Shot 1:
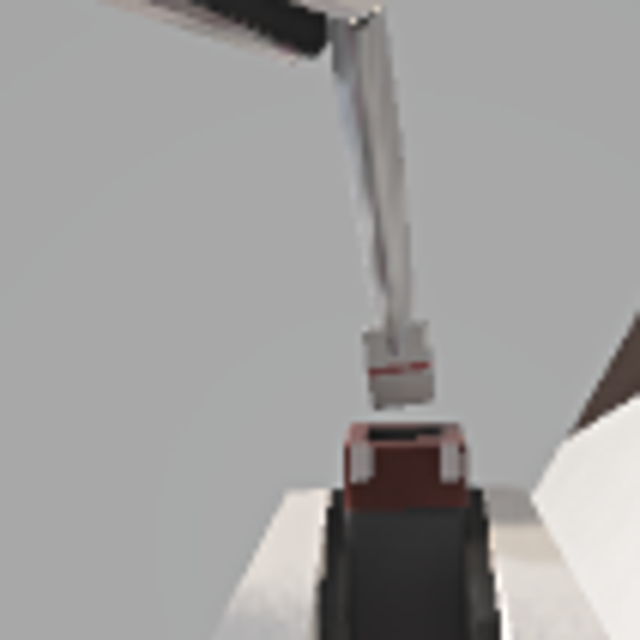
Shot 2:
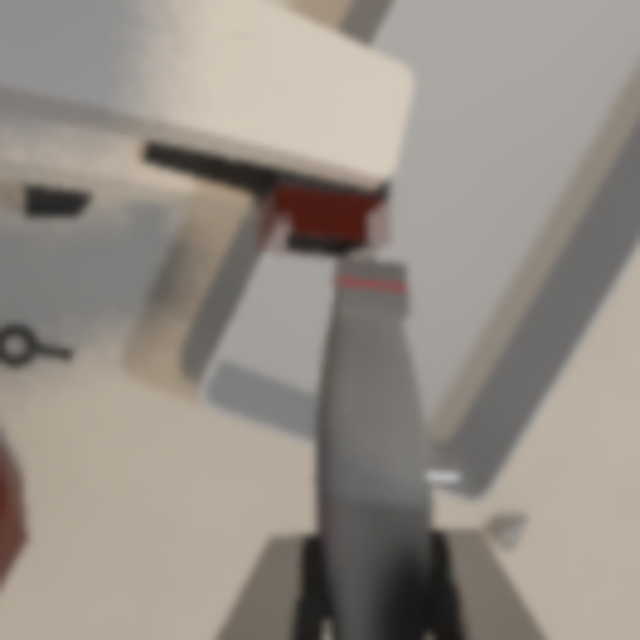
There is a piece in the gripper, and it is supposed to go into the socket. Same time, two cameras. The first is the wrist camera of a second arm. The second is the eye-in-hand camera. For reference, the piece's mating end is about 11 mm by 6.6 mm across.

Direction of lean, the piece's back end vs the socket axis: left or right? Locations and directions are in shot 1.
Left
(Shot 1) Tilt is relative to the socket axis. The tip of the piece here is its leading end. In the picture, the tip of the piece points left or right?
right
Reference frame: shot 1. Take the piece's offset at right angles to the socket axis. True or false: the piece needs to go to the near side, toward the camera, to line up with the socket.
True
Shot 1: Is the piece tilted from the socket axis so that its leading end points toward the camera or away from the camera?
Toward
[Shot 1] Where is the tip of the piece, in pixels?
[405, 402]
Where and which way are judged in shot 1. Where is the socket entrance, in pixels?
[404, 432]
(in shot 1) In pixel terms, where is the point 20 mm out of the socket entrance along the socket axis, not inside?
[400, 243]
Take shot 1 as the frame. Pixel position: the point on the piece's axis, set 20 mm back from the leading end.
[382, 222]
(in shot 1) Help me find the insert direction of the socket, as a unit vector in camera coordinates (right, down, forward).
[0.02, 0.98, 0.21]
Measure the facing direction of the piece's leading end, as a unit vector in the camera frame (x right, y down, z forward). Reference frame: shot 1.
[0.13, 0.98, 0.18]
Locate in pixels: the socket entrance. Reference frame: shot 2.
[322, 246]
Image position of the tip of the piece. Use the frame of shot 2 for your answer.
[364, 267]
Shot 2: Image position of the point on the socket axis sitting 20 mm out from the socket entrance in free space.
[318, 378]
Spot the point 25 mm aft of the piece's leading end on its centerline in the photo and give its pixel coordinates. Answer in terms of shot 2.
[371, 429]
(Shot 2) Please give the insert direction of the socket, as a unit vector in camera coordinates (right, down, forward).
[0.03, -1.00, 0.03]
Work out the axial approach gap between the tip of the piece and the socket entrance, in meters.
0.0024
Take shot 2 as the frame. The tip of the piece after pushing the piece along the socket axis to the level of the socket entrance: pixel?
[364, 252]
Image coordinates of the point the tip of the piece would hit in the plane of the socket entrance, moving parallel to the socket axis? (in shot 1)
[406, 424]
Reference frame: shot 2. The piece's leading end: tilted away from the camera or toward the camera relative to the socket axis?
Away
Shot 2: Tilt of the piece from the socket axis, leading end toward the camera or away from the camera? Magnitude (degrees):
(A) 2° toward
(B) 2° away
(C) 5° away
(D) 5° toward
C
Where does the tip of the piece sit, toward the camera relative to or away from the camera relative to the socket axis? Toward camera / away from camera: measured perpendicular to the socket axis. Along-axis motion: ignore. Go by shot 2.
Away
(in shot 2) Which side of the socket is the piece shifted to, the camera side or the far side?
The far side, 2.0 mm.
